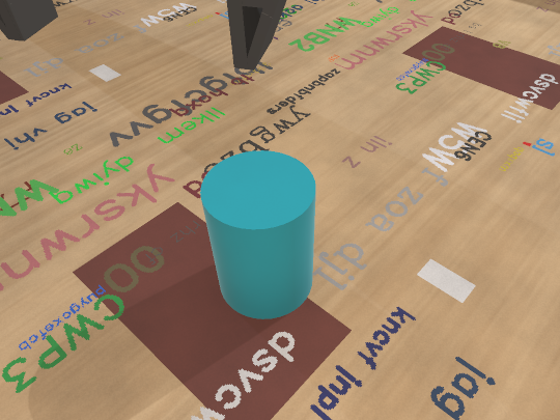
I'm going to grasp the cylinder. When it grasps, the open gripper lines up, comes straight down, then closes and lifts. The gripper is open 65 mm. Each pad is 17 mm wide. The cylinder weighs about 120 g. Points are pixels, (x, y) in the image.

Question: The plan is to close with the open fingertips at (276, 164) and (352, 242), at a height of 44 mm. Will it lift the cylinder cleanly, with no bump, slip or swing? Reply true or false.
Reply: false
